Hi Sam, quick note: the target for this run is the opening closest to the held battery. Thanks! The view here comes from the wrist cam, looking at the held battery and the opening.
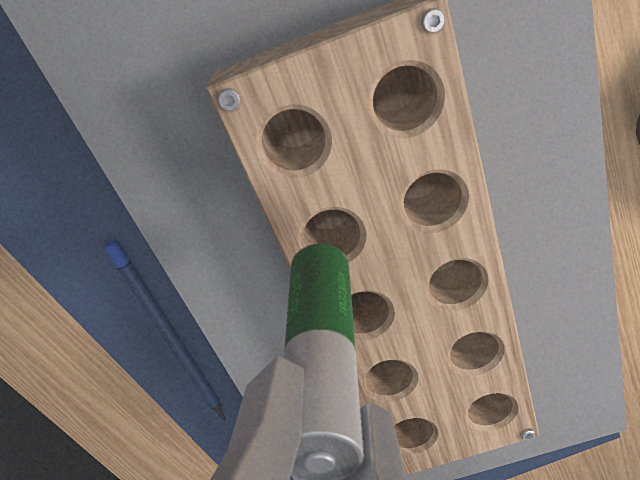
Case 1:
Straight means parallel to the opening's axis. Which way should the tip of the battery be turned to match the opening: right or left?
Left

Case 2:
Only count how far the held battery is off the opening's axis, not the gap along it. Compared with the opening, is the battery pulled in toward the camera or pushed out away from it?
Pulled in

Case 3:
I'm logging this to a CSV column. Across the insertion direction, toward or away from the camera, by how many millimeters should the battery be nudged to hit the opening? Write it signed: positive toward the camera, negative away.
-2.6

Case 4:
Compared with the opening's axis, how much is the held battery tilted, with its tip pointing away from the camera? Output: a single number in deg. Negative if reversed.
-5

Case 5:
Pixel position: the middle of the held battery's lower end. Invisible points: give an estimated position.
(320, 266)

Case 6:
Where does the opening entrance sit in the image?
(332, 237)

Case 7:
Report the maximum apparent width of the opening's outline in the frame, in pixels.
58 px

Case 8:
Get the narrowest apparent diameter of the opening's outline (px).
50 px

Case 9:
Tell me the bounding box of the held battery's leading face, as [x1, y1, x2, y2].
[291, 243, 348, 288]

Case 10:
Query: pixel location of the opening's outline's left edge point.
(303, 242)

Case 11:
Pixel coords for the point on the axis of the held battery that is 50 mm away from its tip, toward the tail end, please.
(319, 399)

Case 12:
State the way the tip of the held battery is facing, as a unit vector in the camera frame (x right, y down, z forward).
[0.00, -0.57, 0.82]

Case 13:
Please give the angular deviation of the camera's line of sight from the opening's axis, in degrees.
29°

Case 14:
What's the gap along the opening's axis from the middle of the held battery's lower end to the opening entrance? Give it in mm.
21.3 mm

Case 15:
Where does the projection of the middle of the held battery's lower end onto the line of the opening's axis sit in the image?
(338, 270)

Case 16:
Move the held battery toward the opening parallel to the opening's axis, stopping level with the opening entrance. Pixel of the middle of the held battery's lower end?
(315, 234)
